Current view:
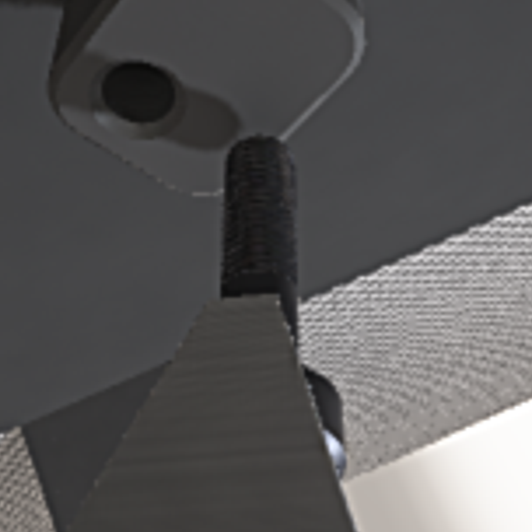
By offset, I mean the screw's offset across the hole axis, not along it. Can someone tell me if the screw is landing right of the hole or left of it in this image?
It's landing right of it.

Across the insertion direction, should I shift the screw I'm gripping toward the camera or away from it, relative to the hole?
I should shift it toward the camera.

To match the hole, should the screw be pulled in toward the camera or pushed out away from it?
Pulled in
